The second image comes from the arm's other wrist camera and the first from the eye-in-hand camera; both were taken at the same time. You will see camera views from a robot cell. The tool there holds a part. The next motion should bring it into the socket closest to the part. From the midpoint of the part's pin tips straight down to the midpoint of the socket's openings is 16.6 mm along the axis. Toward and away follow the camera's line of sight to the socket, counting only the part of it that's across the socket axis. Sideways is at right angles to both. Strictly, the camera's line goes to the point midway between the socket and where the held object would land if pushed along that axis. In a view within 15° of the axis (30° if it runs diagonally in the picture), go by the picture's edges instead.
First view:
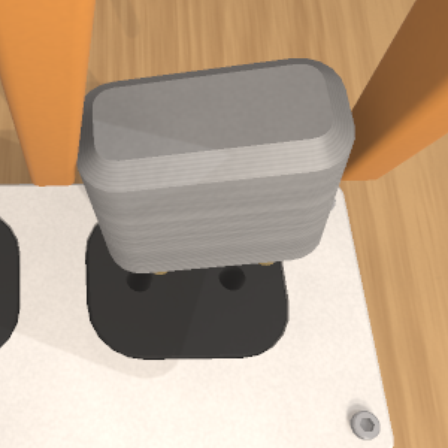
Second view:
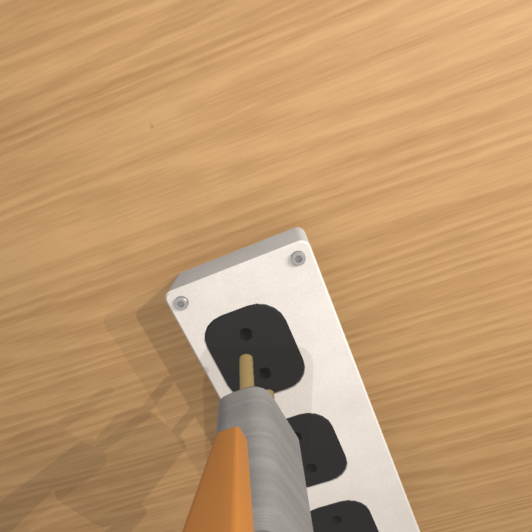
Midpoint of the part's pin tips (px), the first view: (211,259)
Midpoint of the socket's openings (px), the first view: (185,278)
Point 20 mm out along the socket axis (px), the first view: (205,243)
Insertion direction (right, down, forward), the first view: [-0.02, 0.43, 0.90]
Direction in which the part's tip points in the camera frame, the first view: [0.19, 0.43, 0.88]
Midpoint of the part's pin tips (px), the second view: (257,375)
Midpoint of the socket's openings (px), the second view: (255,354)
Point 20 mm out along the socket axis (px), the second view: (253,387)
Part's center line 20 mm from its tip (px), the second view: (260,427)
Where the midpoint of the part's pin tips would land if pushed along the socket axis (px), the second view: (258,349)
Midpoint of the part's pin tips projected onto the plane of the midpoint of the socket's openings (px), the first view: (195,287)

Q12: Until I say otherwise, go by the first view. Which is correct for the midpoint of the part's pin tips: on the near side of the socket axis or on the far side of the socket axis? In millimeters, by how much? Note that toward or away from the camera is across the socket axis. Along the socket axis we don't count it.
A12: 0.7 mm to the near side

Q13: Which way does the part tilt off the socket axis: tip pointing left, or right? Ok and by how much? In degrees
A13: 10.3 degrees right

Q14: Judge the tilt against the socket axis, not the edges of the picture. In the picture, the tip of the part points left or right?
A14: right

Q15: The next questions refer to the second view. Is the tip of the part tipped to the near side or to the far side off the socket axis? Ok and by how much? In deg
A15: 11.1 degrees to the near side

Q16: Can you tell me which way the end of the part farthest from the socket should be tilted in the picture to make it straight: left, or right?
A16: Left

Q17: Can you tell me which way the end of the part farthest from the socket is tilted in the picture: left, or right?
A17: Right
